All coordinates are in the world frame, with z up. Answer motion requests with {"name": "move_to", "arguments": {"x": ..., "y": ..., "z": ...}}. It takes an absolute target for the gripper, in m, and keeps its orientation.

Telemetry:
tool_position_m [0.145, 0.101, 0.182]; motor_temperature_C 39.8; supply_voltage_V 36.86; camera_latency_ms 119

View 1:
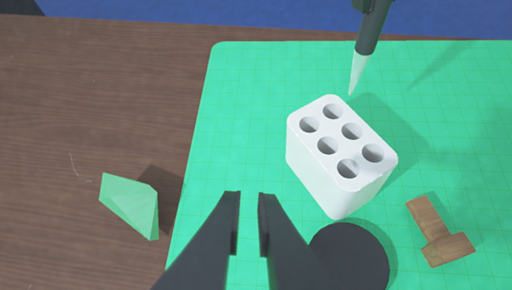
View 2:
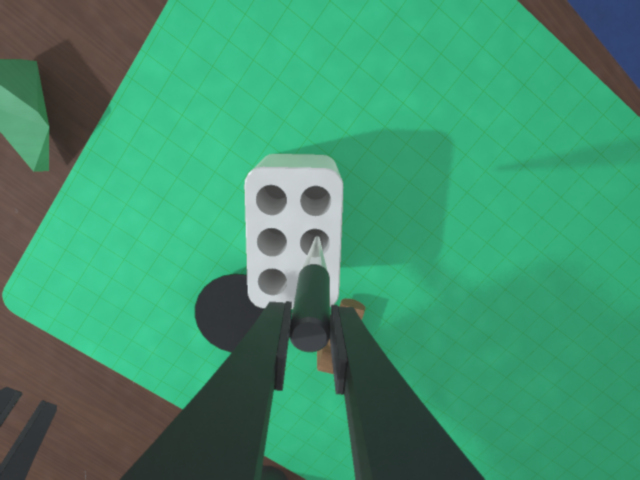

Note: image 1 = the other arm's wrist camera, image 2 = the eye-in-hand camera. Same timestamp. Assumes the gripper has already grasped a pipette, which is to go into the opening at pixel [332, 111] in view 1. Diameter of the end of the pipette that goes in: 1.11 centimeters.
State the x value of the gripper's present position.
0.145
